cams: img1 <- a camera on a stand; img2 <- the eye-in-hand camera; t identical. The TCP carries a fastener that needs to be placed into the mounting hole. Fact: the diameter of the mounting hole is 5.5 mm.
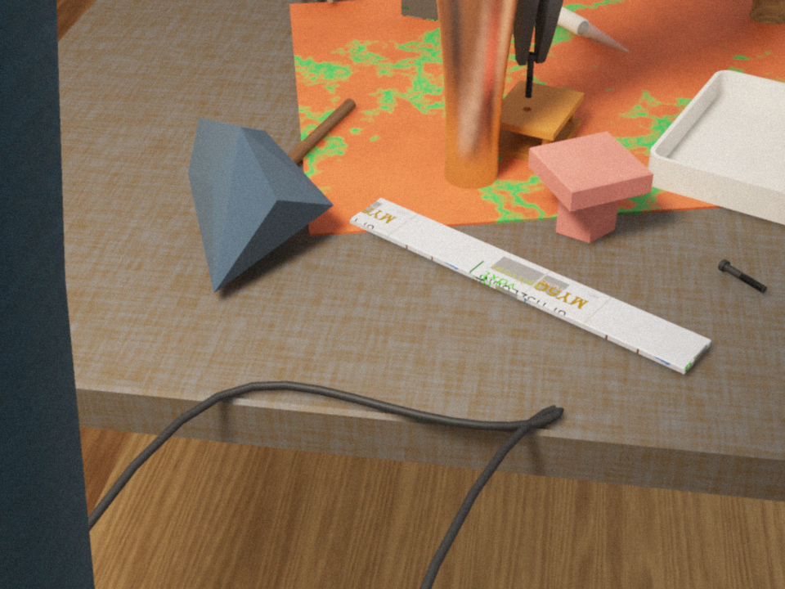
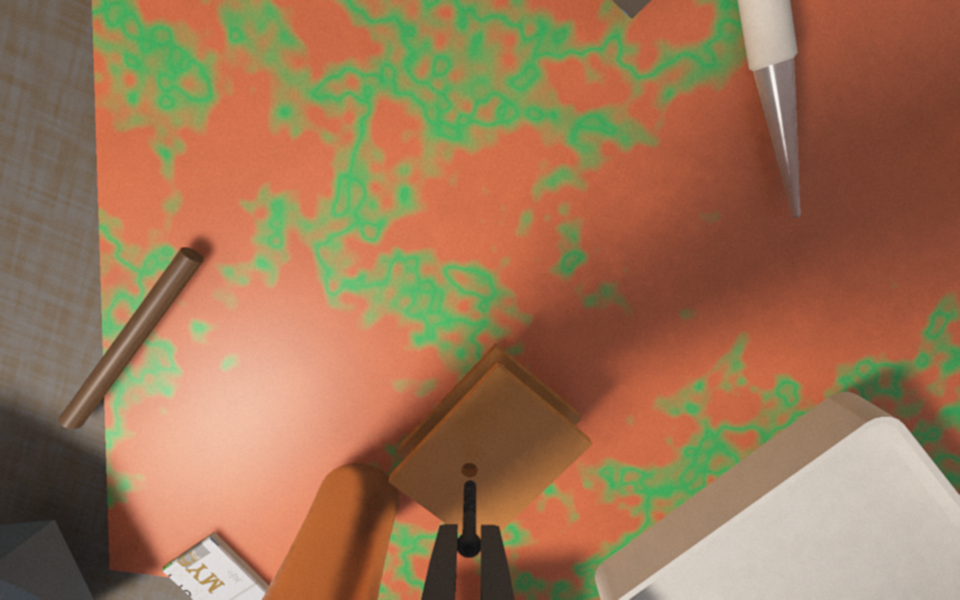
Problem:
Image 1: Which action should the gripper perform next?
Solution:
It's lined up and straight, so slide it straight in.
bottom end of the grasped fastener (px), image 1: (528, 96)
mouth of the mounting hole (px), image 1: (527, 109)
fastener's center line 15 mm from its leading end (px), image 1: (530, 73)
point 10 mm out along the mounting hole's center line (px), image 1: (528, 93)
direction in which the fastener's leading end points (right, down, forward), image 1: [0.01, 0.79, 0.61]
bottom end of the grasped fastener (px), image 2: (470, 485)
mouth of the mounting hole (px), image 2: (469, 470)
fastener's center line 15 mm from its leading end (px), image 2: (469, 517)
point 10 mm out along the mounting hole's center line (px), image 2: (469, 489)
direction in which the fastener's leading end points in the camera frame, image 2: [-0.01, -0.26, 0.97]
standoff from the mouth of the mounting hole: 8 mm
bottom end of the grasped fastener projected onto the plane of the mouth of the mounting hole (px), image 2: (470, 470)
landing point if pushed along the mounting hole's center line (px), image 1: (527, 109)
